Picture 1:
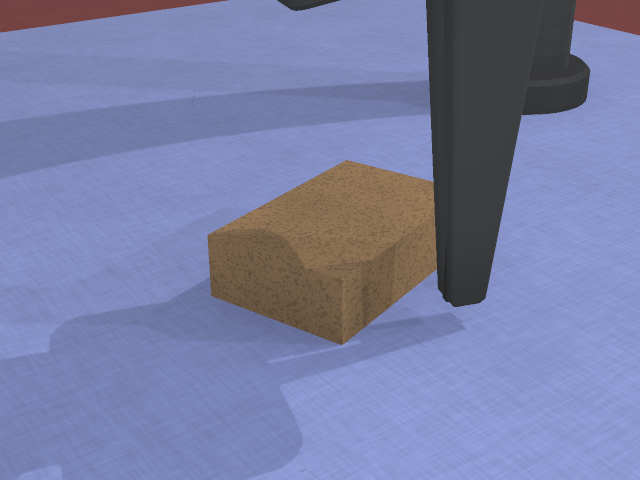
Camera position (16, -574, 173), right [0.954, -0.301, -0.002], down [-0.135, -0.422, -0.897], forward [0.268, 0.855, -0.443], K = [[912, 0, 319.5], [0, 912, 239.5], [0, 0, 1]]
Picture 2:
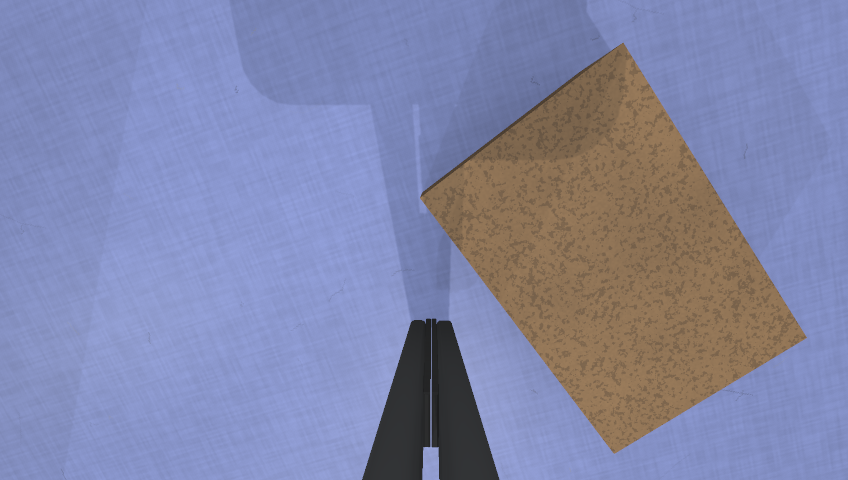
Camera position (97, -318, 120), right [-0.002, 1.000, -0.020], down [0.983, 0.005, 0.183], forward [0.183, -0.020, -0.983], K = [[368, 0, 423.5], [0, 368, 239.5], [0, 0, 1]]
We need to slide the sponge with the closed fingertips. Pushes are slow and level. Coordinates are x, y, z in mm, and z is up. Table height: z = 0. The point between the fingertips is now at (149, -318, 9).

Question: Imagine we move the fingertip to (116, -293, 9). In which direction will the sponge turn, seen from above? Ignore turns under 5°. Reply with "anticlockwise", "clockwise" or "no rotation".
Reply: clockwise
